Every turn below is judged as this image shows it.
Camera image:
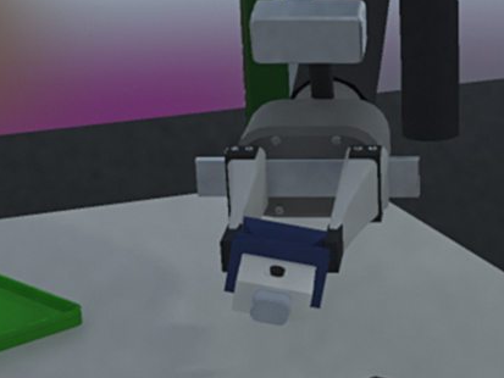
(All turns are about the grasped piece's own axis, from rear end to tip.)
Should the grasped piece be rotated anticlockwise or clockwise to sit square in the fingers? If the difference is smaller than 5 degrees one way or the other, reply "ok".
anticlockwise
